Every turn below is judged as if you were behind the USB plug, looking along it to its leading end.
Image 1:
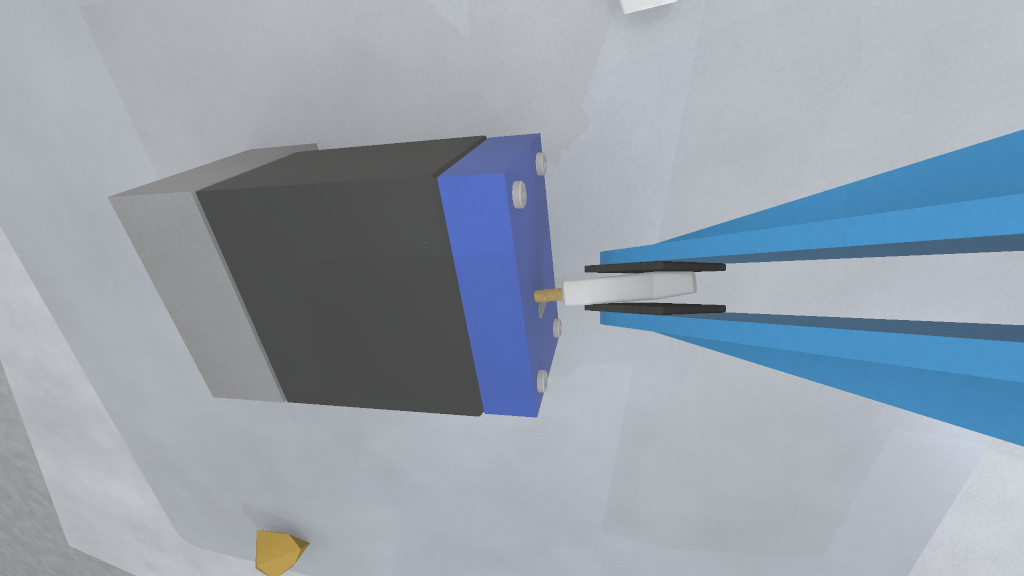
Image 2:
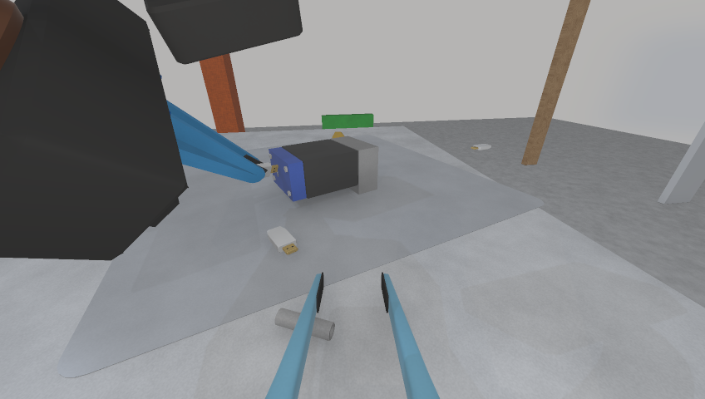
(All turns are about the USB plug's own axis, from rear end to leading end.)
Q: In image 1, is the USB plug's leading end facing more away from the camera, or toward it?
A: away
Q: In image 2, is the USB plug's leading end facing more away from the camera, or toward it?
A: away
